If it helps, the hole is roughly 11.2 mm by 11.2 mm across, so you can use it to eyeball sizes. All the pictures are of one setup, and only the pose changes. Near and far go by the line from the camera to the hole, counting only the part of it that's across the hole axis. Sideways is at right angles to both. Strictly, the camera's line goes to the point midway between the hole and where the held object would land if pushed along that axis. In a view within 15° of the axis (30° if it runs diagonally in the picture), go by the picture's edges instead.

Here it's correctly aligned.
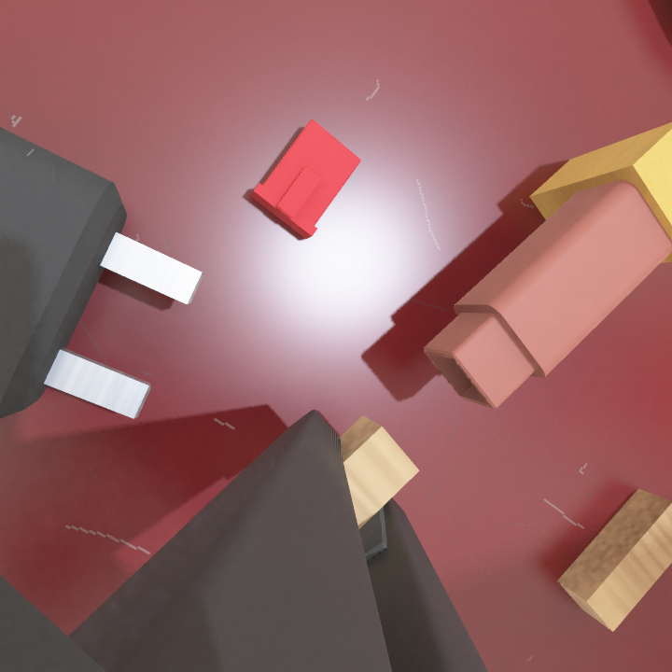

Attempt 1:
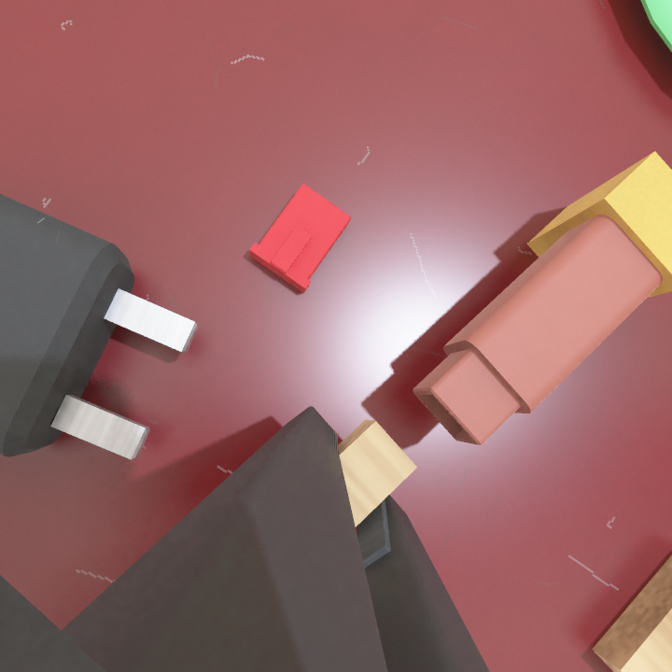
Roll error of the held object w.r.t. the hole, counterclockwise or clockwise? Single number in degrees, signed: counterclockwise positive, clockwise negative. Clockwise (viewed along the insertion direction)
0
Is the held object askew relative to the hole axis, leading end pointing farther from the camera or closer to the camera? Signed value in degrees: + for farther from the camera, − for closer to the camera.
0
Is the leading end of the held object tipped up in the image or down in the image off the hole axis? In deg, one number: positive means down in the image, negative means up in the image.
0
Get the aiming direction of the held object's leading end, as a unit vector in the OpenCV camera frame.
[0.74, -0.66, 0.16]
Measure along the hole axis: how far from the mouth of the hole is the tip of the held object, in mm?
10.9 mm

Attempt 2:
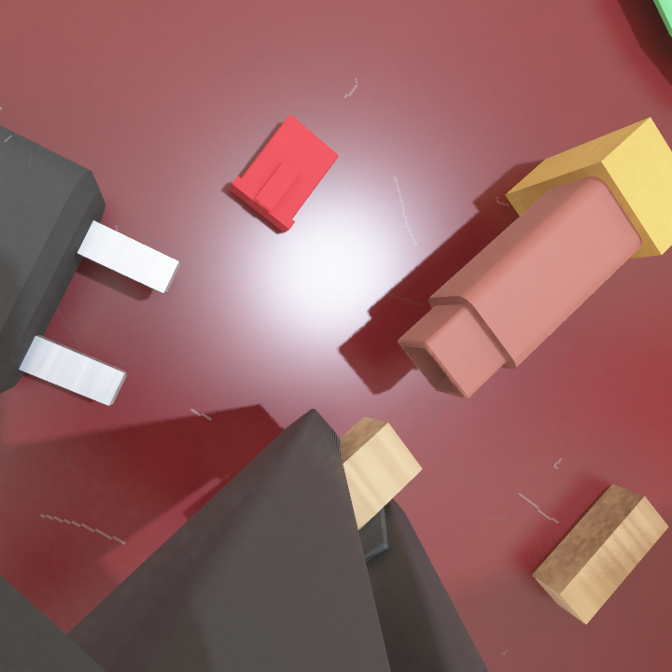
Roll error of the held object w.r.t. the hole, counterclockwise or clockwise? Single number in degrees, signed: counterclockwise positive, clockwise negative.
0
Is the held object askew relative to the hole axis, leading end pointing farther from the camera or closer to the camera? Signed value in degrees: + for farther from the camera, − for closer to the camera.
6
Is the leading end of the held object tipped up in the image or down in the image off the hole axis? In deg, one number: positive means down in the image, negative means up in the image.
1
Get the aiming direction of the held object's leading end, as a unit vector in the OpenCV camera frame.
[0.74, -0.61, 0.29]
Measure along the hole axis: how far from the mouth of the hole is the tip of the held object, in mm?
14.8 mm

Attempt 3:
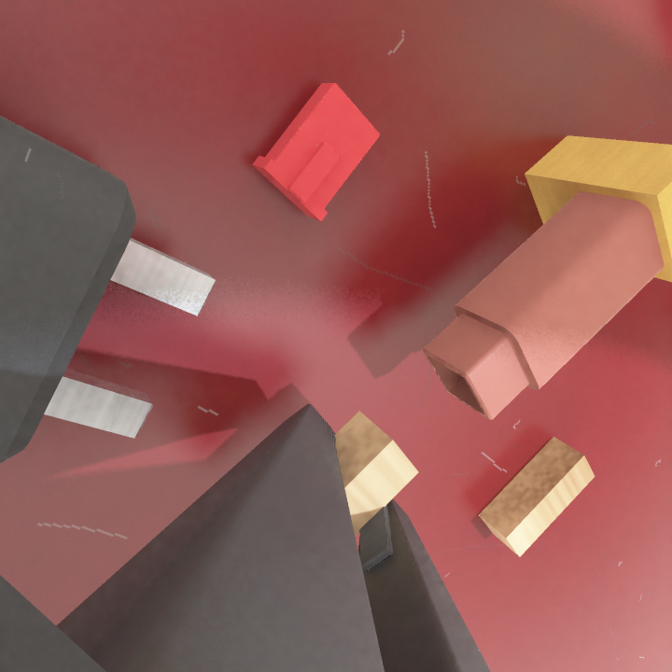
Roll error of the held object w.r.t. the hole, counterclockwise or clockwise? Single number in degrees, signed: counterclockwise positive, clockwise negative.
-2
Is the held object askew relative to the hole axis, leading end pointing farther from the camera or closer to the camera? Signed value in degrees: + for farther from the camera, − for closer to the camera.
-2
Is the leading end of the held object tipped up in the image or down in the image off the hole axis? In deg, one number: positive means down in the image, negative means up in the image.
-1
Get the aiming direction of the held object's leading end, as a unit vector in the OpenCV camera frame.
[0.72, -0.68, 0.14]
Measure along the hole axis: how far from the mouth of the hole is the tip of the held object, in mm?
17.2 mm

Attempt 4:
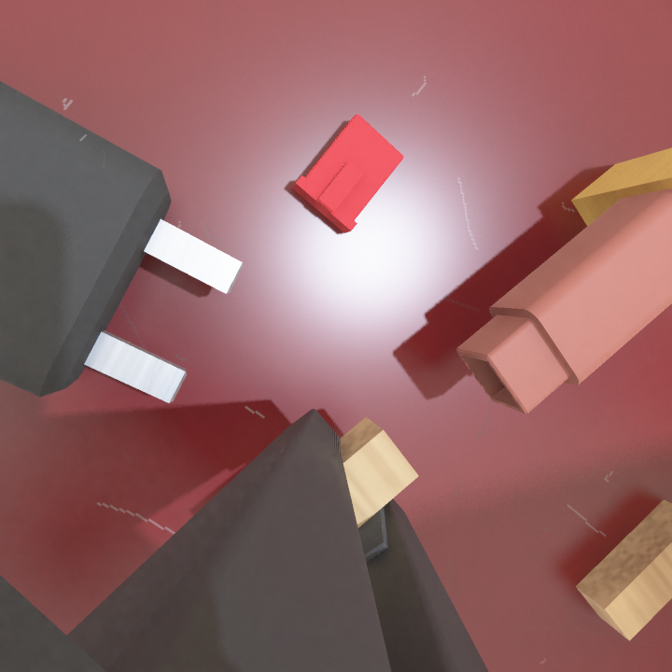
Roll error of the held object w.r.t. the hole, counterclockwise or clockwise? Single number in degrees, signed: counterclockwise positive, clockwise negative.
0
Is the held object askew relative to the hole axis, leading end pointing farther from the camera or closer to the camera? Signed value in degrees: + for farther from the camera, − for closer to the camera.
0
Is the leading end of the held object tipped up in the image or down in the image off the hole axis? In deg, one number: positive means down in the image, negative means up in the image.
0
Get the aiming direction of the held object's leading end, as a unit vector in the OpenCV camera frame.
[0.77, -0.62, 0.13]
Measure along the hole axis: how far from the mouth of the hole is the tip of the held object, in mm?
22.0 mm

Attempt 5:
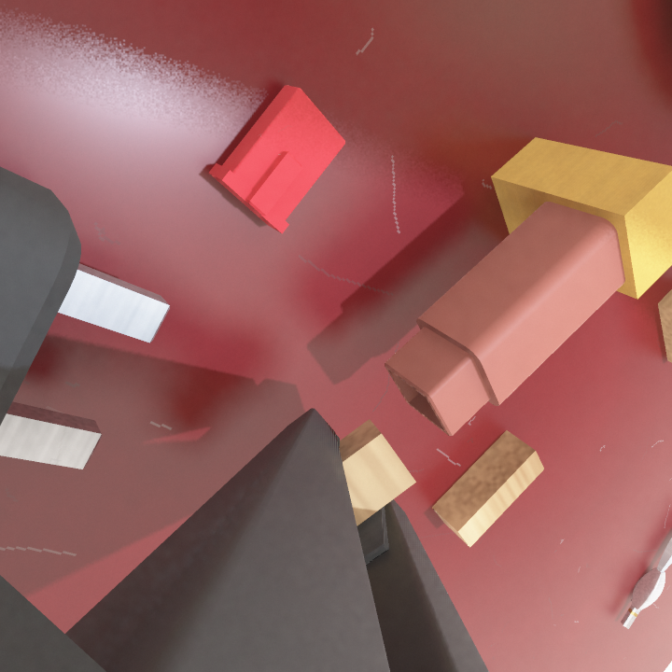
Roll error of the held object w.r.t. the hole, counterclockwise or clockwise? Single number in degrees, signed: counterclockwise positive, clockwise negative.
31
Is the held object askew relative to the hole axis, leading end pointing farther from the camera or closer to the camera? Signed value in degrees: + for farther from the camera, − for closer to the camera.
-5
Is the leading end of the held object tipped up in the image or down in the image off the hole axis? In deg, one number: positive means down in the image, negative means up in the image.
7
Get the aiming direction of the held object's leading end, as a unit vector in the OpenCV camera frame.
[0.81, -0.58, 0.06]
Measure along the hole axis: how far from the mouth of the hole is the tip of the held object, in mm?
10.0 mm

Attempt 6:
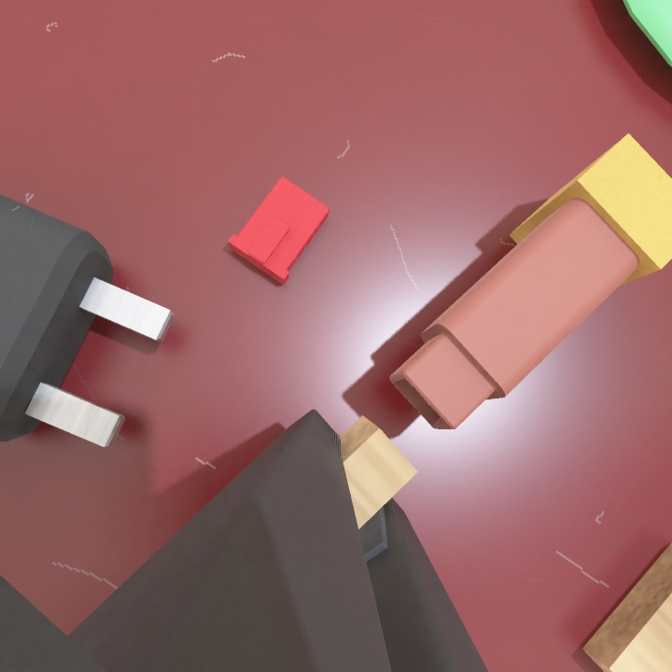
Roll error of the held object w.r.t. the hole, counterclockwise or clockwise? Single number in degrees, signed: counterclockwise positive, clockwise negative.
-14
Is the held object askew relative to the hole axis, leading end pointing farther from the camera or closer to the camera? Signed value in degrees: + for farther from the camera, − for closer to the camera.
-3
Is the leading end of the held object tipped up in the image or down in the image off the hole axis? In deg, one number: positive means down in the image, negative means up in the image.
0
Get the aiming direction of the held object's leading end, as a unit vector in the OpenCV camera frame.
[0.73, -0.67, 0.12]
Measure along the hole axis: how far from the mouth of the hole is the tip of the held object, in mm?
9.1 mm

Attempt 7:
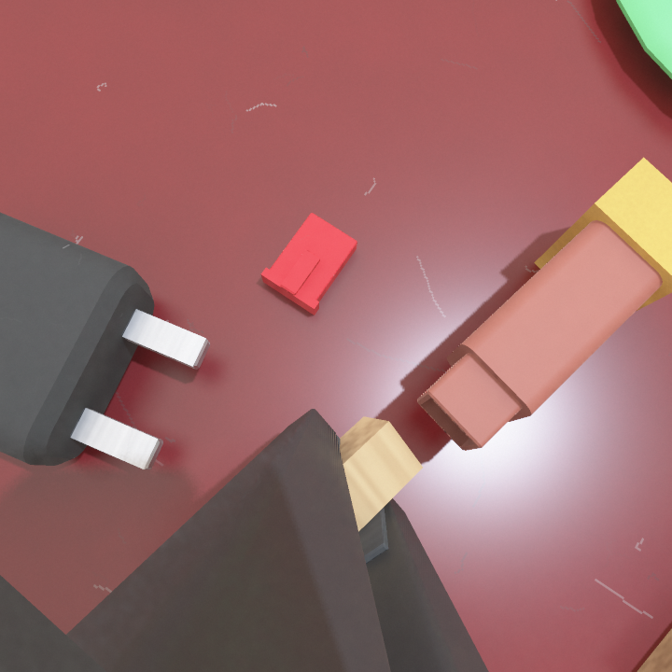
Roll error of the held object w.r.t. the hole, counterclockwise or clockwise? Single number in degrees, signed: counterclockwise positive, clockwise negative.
-20
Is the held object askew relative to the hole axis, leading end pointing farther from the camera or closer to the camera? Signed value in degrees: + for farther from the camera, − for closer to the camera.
9
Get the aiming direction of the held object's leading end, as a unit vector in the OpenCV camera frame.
[0.73, -0.61, 0.32]
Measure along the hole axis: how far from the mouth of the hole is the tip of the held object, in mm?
9.9 mm
